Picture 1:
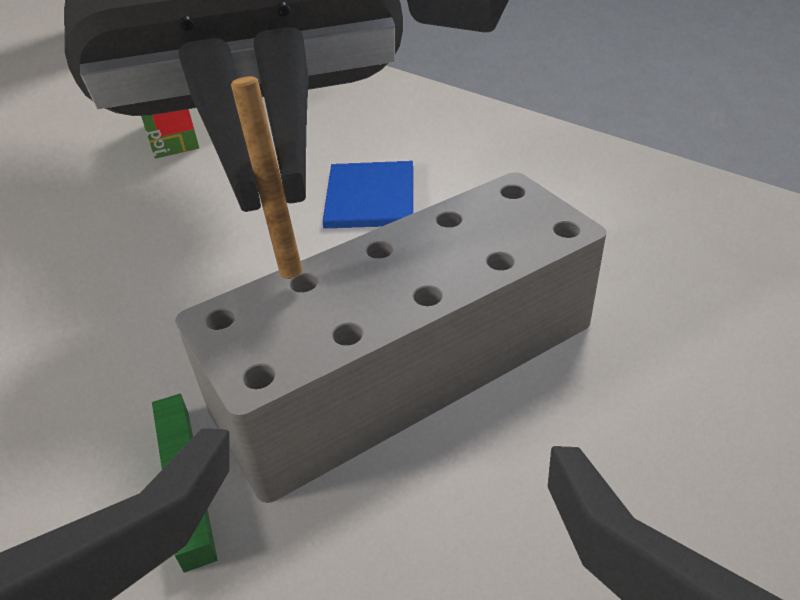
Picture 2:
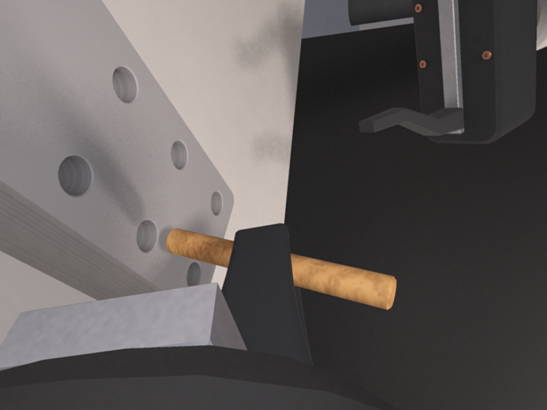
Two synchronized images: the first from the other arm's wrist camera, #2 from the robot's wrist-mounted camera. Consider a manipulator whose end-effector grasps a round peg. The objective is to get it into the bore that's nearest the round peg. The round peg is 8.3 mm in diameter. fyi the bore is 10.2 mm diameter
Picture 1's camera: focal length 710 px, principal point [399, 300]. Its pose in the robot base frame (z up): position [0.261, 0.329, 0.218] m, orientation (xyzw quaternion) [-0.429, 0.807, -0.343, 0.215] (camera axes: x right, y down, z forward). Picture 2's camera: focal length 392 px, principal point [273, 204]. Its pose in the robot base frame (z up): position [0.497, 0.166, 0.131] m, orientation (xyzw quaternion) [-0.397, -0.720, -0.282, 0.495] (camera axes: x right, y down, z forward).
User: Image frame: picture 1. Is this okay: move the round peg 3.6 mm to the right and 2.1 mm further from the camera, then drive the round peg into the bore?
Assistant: No. Swing the round peg's tail end 2.2 deg to the right and 9.5 deg nearer to the camera, pivoting on its tip. Then make that move, and guide it straight in.
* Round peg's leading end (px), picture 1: [291, 273]
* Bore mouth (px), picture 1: [303, 282]
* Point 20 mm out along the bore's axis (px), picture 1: [295, 239]
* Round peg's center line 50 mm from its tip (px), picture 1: [258, 141]
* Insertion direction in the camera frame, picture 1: [0.05, 0.74, 0.67]
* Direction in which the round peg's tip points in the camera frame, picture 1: [0.13, 0.83, 0.55]
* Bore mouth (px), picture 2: [148, 235]
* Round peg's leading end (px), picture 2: [173, 240]
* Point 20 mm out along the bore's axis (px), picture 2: [202, 238]
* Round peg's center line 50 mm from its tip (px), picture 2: [318, 275]
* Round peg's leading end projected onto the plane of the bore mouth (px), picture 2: [155, 239]
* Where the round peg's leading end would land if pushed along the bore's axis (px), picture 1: [294, 288]

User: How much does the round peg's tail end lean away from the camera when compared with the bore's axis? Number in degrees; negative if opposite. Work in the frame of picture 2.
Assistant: -5.2

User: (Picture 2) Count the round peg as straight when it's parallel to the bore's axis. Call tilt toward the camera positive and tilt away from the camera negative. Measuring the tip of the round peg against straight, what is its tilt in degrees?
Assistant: -5.2°
